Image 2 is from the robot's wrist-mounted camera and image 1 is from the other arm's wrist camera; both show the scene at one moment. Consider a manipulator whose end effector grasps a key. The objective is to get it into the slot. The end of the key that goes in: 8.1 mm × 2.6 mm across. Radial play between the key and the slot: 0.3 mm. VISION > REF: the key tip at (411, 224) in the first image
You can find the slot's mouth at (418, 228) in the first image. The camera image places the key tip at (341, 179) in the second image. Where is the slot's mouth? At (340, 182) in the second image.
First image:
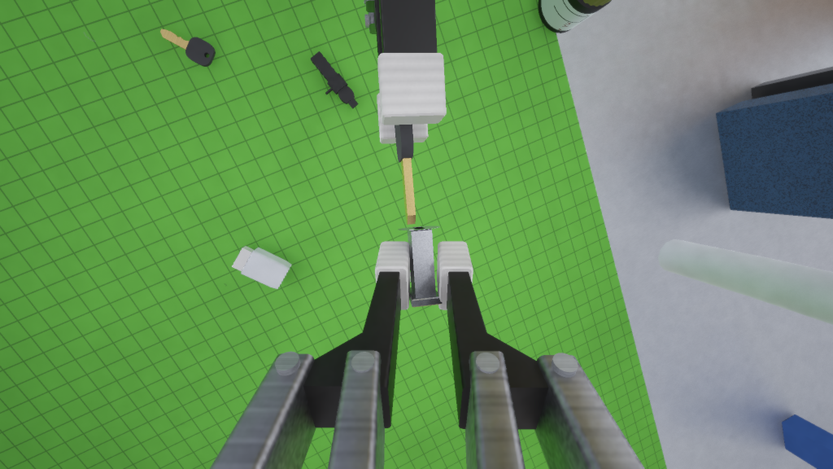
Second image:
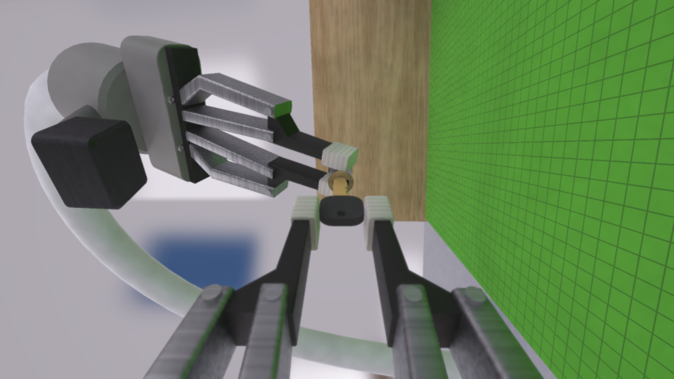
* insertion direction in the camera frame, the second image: [0.00, -0.48, 0.88]
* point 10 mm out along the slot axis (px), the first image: (416, 197)
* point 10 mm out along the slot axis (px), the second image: (341, 191)
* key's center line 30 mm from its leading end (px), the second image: (341, 209)
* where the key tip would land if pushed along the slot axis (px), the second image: (341, 178)
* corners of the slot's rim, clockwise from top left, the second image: (332, 179), (348, 179), (348, 185), (332, 185)
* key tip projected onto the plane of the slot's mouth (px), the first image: (411, 228)
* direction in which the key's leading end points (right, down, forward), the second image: [0.01, -0.47, 0.88]

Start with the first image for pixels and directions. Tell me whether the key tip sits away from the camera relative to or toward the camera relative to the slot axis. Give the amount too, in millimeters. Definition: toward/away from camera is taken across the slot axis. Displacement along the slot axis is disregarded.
0 mm
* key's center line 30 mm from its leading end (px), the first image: (403, 130)

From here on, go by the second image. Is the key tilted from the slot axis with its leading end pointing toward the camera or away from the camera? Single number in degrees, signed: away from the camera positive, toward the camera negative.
+1
